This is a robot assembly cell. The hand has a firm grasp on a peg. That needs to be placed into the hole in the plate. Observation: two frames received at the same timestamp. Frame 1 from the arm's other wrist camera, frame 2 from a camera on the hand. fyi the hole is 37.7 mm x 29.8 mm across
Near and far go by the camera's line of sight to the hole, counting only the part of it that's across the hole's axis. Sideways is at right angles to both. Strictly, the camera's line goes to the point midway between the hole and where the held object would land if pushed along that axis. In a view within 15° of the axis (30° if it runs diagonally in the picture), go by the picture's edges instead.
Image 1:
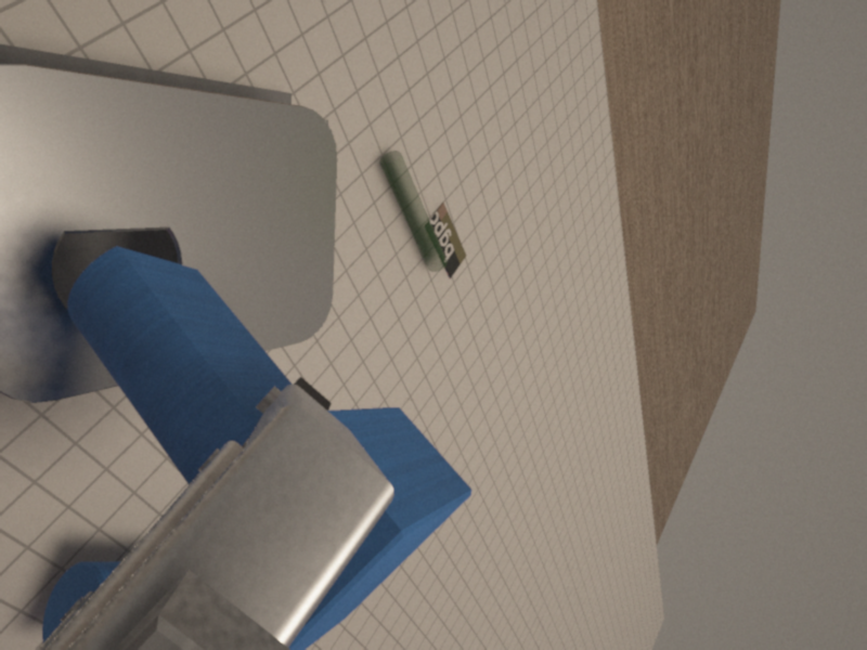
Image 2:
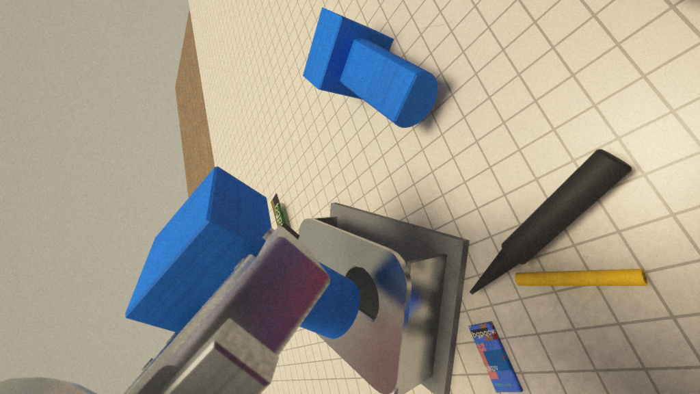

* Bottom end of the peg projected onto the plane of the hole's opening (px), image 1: (97, 270)
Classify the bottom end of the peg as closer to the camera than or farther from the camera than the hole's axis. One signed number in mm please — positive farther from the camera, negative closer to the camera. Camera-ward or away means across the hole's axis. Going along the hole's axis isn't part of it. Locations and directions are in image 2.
-6.4
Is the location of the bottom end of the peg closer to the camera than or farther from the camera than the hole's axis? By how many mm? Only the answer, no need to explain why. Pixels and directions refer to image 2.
Closer, 6.4 mm
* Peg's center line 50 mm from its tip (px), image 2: (273, 277)
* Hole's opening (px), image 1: (122, 267)
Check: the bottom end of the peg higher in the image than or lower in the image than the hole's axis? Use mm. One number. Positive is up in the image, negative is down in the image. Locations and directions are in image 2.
-4.0
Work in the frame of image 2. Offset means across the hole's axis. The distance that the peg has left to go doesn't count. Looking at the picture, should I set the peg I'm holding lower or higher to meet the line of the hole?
higher
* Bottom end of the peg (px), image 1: (135, 283)
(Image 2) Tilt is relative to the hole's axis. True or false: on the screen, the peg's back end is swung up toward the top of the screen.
True
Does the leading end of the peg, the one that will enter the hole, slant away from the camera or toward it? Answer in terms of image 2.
away
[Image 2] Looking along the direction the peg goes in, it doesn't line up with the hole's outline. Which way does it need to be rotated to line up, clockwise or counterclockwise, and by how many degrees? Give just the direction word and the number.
counterclockwise 24
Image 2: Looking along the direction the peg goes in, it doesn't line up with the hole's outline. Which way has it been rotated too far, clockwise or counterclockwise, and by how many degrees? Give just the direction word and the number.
clockwise 24
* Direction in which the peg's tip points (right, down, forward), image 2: [0.66, 0.52, 0.54]
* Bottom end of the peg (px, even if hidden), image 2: (338, 308)
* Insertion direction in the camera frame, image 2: [0.79, -0.02, 0.61]
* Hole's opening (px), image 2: (358, 295)
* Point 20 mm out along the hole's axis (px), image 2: (334, 302)
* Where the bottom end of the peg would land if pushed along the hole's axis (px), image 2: (366, 299)
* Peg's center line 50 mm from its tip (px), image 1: (237, 415)
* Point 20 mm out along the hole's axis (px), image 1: (156, 278)
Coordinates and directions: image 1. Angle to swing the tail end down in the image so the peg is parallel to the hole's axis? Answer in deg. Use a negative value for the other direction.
-28
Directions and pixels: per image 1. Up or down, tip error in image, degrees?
Up 28°
